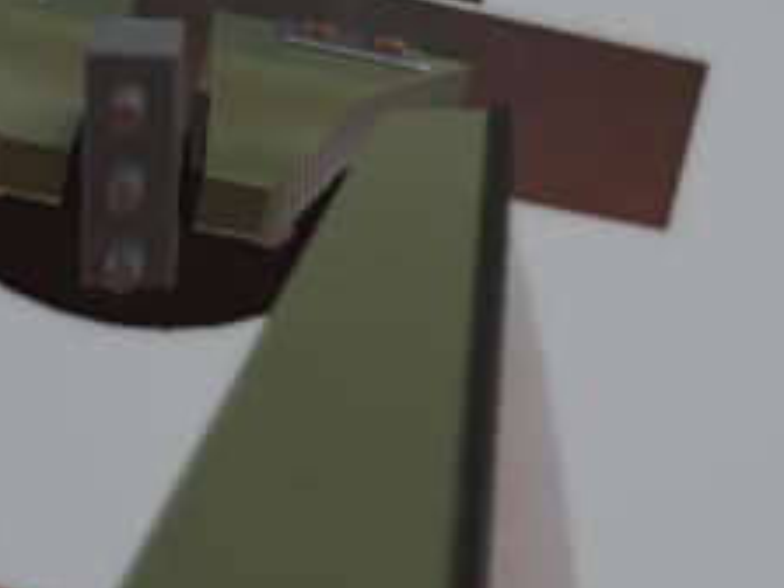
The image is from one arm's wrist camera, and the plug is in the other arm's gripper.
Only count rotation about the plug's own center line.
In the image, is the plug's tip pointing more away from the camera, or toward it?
Toward

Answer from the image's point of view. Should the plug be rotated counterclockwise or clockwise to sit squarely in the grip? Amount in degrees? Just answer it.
Clockwise, 10°
